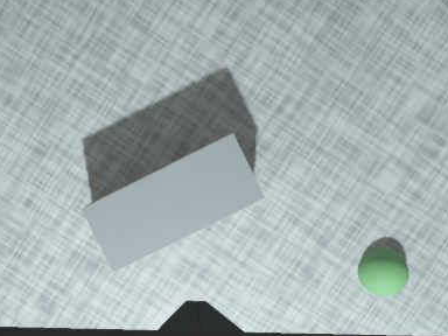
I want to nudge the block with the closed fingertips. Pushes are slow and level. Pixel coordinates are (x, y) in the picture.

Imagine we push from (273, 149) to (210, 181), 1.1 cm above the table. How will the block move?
It slides along with almost no turn.
